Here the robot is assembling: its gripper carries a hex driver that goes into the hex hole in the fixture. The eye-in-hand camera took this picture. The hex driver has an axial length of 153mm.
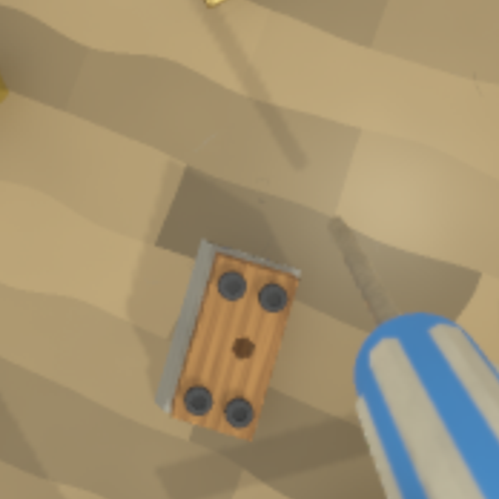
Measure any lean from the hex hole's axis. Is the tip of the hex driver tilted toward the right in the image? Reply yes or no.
yes
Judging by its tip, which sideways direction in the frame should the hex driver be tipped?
Left
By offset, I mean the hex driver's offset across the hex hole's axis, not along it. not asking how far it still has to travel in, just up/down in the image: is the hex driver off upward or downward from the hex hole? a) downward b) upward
b
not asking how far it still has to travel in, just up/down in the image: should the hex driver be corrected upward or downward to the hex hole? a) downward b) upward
a
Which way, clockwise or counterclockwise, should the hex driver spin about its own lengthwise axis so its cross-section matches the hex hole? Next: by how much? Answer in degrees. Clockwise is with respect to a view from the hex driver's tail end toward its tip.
Hard to tell from this view: somewhere between 19° clockwise and 16° counterclockwise. A closer look or another angle would help.
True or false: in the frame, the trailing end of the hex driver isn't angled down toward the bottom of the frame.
False
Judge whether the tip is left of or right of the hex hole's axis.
Right
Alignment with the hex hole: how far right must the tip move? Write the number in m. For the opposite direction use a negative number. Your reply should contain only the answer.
-0.020
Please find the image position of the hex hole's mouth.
(243, 347)
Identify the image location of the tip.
(336, 224)
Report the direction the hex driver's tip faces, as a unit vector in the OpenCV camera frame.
[0.08, -0.14, 0.99]
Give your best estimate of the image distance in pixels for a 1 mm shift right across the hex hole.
4.6
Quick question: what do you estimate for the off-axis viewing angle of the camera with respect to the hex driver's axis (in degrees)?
15
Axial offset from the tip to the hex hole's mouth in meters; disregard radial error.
Hard to tell from nearly end-on: roughly 0.000 to 0.012 m. A side view would settle it.
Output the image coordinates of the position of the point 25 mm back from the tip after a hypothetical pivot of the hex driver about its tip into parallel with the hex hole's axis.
(359, 235)
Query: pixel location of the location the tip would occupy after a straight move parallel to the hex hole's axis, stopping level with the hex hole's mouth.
(335, 224)
